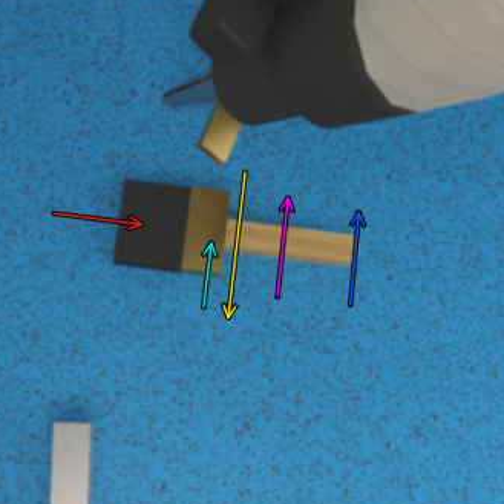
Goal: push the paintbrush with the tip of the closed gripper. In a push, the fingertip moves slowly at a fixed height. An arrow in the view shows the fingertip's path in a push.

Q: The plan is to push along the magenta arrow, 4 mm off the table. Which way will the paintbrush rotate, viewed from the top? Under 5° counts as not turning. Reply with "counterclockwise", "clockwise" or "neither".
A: counterclockwise
